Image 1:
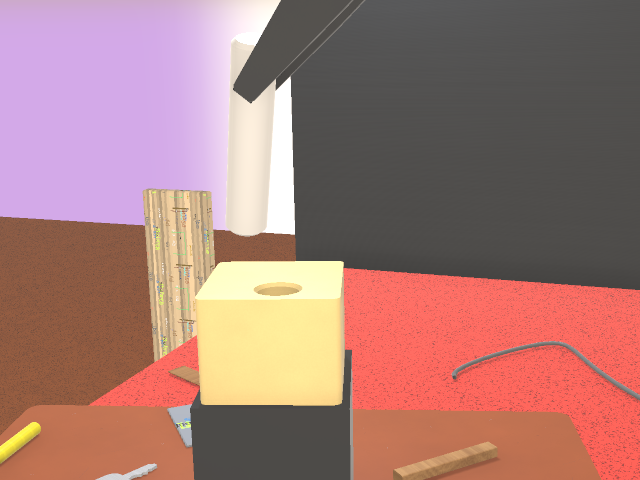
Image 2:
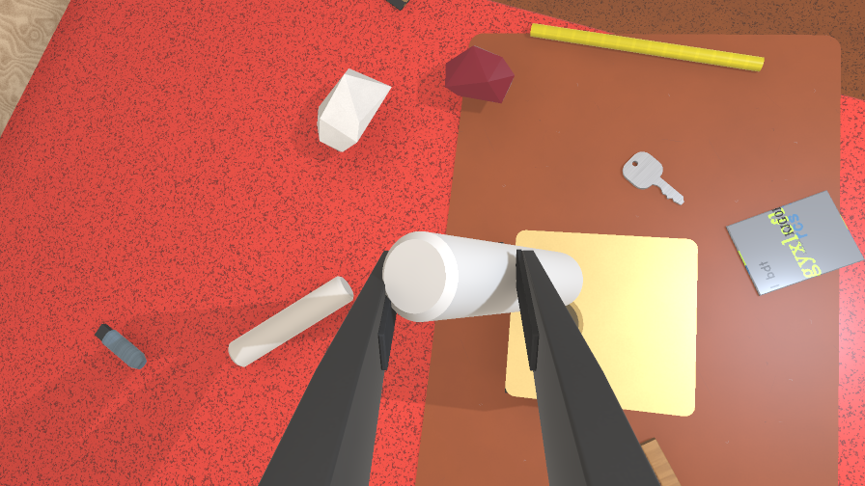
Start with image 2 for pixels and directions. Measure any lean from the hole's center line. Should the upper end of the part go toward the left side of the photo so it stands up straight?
No
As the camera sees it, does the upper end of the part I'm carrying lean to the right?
No
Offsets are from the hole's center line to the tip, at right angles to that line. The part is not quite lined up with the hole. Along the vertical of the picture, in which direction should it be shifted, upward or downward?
Downward
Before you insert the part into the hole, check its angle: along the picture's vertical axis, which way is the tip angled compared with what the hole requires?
Up
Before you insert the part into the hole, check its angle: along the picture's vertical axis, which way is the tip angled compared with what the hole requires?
Up
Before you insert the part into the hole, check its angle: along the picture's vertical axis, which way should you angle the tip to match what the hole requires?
Down
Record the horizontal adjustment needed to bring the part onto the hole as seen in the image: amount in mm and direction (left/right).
1.9 mm left
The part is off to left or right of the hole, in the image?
Right
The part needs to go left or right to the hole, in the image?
Left
